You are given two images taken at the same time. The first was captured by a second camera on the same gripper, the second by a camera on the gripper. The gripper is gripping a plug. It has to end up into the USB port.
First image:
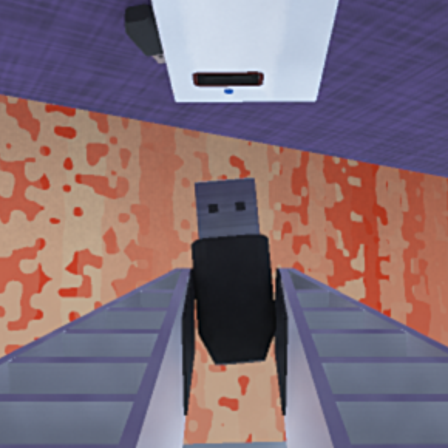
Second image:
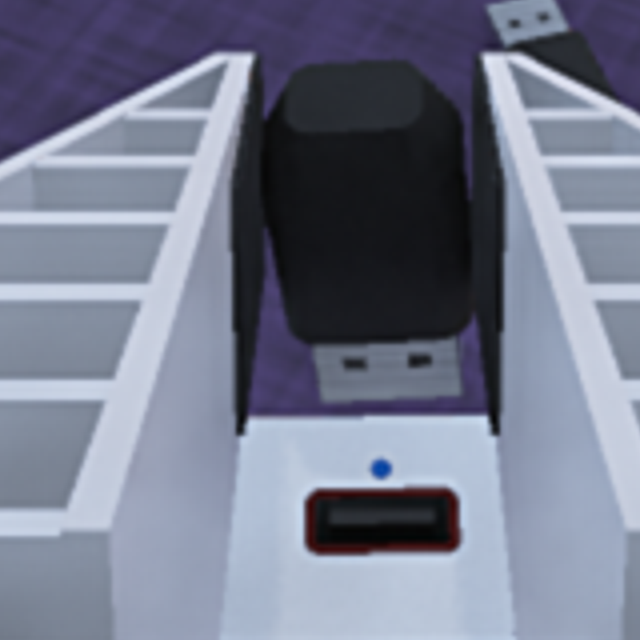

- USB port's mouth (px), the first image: [228, 79]
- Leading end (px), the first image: [224, 182]
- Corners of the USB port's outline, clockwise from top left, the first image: [196, 74], [259, 73], [258, 84], [198, 84]
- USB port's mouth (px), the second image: [382, 520]
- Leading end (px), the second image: [392, 378]
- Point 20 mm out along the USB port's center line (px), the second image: [383, 401]
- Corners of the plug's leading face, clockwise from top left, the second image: [322, 359], [462, 352], [464, 397], [321, 404]
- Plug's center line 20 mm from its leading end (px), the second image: [372, 232]
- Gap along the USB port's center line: 21 mm
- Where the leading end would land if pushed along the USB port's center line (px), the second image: [390, 507]
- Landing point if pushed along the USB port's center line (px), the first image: [224, 82]

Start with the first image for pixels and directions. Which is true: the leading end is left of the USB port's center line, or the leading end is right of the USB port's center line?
Left

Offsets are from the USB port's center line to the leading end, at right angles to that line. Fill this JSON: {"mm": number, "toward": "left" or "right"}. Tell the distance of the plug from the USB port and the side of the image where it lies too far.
{"mm": 1, "toward": "left"}

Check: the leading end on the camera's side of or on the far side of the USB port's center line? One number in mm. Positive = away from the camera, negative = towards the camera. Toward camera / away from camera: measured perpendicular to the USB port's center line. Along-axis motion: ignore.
1

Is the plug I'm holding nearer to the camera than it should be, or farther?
It's farther than it should be.

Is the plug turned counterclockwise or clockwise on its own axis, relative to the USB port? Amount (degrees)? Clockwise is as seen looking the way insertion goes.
1° clockwise

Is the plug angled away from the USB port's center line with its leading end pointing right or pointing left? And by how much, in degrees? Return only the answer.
5° left

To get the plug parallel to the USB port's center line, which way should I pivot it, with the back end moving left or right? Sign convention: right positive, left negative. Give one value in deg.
-5
